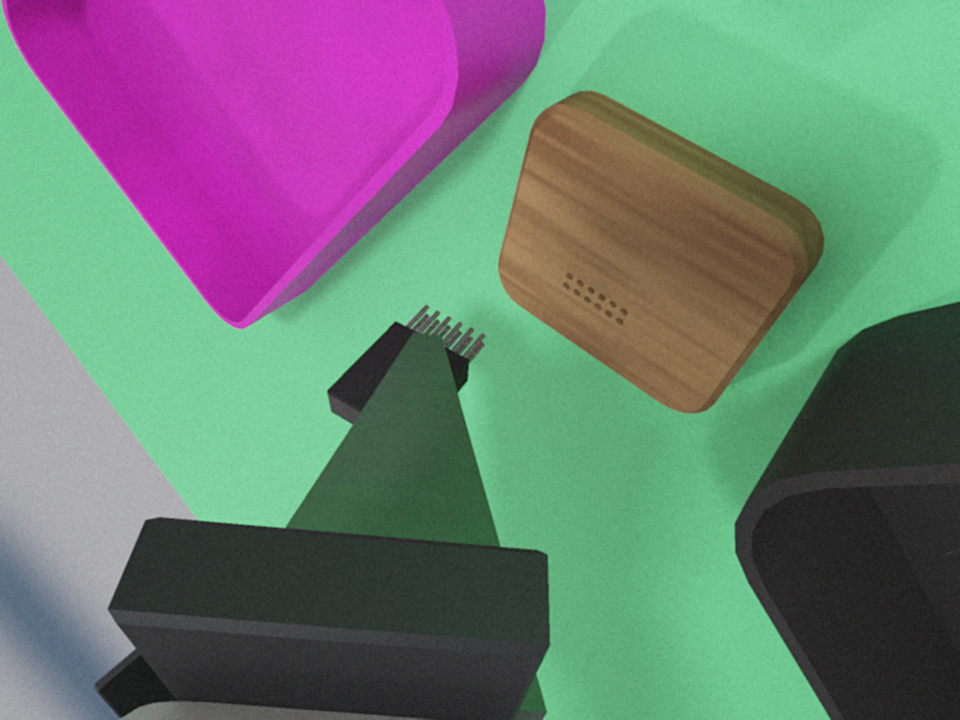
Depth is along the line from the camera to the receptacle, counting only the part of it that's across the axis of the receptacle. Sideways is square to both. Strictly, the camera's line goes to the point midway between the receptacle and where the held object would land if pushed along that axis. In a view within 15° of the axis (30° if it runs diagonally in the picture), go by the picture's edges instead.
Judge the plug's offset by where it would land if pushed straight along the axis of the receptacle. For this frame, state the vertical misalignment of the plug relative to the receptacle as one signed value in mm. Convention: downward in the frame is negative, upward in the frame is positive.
+13 mm

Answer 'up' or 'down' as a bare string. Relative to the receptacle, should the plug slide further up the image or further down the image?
down

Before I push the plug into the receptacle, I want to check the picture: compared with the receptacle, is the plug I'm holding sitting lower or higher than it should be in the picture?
higher

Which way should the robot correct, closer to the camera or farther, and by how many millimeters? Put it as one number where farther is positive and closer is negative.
-12 mm

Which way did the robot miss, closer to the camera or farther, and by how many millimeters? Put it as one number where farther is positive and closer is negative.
+12 mm

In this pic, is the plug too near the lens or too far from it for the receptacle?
Too far

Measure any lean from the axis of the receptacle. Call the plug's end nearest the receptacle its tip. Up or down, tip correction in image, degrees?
Down 8°

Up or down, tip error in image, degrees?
Up 8°

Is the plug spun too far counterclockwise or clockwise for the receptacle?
Counterclockwise

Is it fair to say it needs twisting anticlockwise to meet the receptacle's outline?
No

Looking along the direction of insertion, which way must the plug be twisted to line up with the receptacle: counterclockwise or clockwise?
clockwise
